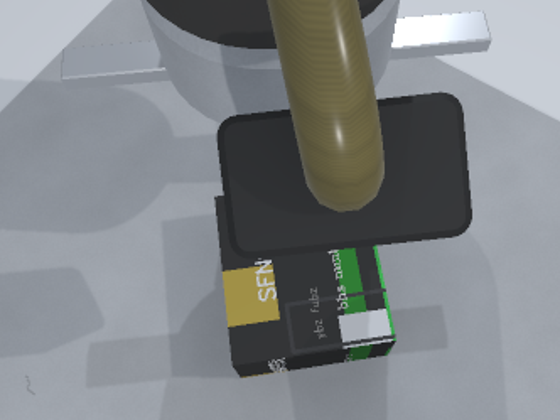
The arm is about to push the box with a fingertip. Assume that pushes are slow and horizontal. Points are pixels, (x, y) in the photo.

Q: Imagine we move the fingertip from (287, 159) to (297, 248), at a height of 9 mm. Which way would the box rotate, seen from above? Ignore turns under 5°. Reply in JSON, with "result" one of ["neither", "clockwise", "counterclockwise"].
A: {"result": "neither"}

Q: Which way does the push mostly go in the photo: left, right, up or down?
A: down
